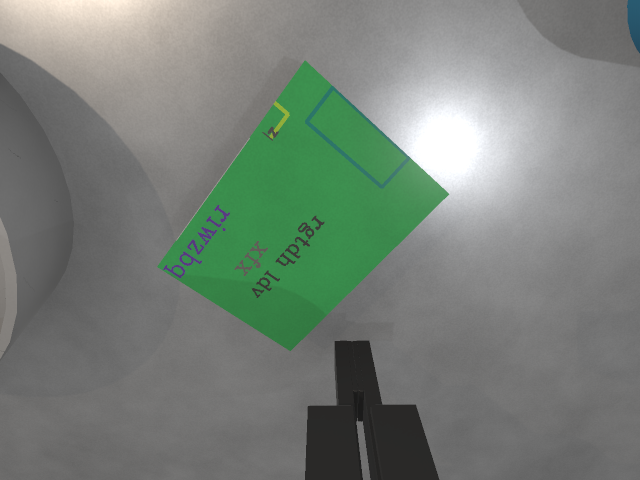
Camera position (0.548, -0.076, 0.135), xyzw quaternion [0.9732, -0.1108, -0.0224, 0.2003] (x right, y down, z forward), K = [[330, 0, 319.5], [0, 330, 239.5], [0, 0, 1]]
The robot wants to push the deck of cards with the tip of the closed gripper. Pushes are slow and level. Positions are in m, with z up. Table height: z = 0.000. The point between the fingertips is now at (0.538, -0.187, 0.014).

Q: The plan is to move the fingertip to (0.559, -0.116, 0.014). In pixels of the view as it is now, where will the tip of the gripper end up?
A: (370, 202)

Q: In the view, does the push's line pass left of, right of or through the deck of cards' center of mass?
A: Right of it

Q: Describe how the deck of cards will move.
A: It slides, and turns counterclockwise by about 25° (seen from above).
